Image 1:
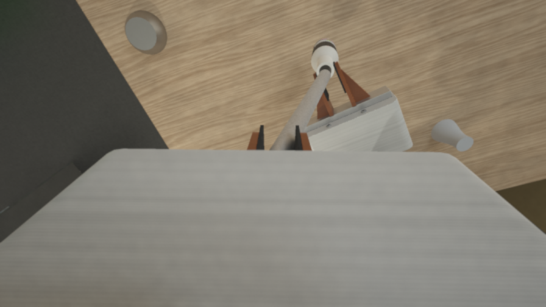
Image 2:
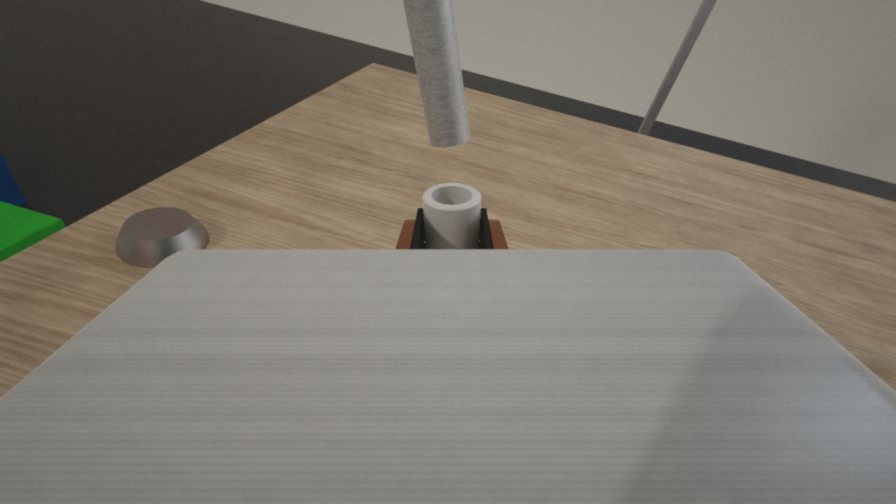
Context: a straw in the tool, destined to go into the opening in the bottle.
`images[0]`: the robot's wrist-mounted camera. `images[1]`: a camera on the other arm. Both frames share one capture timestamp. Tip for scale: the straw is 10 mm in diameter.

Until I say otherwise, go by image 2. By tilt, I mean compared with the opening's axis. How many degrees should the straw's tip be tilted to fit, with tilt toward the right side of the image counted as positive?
-9°
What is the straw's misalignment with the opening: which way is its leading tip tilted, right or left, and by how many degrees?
Right, 9 degrees
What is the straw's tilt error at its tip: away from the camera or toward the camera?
The tip is off by 3° toward the camera.
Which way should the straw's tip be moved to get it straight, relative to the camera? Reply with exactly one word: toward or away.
away
